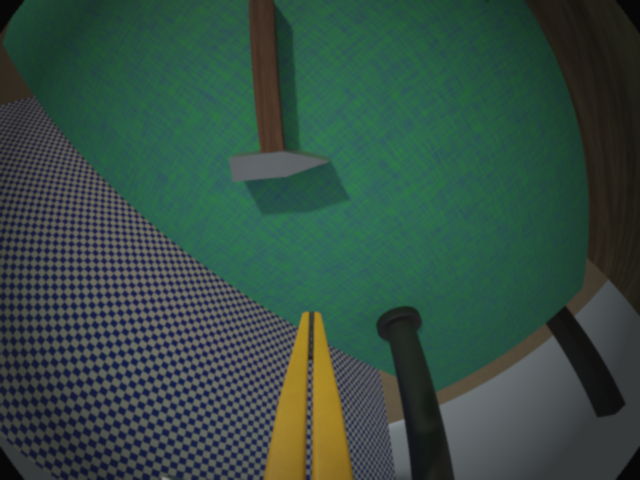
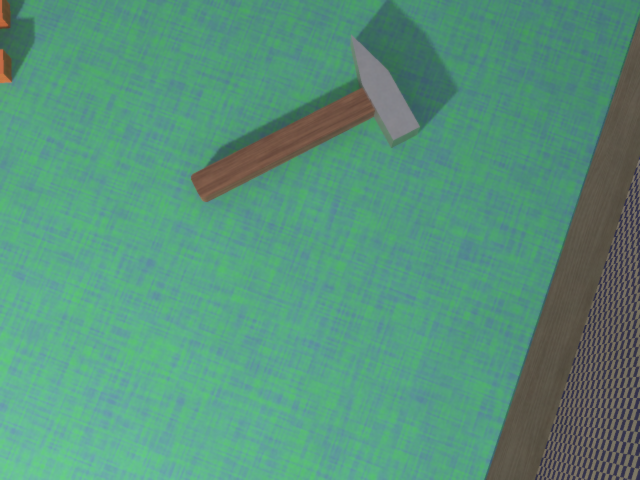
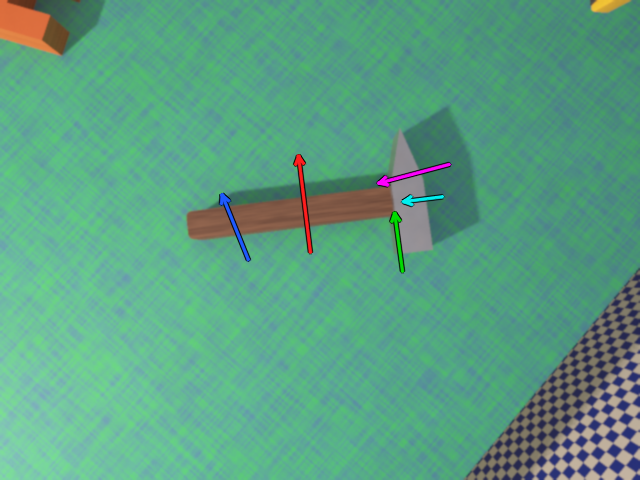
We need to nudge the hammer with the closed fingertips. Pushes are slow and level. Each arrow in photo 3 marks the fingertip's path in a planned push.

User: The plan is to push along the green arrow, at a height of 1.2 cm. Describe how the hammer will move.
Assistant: It slides along with almost no turn.
